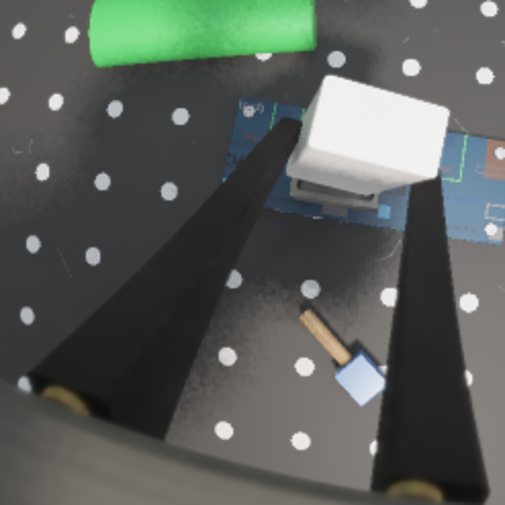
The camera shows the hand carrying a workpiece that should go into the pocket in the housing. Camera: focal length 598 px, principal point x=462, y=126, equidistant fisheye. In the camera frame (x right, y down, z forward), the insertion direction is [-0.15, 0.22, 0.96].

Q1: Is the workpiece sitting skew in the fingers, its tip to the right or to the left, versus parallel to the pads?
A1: left
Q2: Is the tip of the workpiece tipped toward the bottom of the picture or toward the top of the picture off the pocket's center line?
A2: up
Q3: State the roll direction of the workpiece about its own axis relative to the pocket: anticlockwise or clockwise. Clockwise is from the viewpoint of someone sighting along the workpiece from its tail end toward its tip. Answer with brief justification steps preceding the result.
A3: Across its tip, its midline runs from x=290, y=151 to x=373, y=172
Matched to the pocket, that would run from x=290, y=153 to x=374, y=170
So it's rolled about 3° clockwise
=> clockwise
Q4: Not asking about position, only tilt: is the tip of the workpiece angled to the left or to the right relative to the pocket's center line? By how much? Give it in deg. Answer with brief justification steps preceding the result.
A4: Tip at x=332, y=162
50 mm back along its center line: x=364, y=139
If it were straight, that would be at x=319, y=127
The difference has a component of 45.1 px to the right
At about 4.36 px/mm, that's 45.1 / 4.36 = 10.3 mm
Its tail end leans asin(10.3 / 50) = 12° that way, so its tip points to the left
=> left, 12°
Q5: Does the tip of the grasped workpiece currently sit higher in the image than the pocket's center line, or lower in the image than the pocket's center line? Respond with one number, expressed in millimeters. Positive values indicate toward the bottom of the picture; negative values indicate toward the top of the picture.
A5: 0.9
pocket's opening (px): x=337, y=173
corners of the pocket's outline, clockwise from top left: x=303, y=145, x=380, y=157, x=372, y=202, x=295, y=189
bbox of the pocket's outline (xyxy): [295, 145, 380, 202]
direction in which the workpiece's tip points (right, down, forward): [-0.35, 0.16, 0.92]
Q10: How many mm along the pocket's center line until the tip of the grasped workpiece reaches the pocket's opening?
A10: Hard to tell when looking along the axis: roughly 19 to 42 mm. A look from the side would settle it.
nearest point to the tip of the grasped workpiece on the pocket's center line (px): x=332, y=159
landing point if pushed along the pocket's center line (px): x=337, y=176
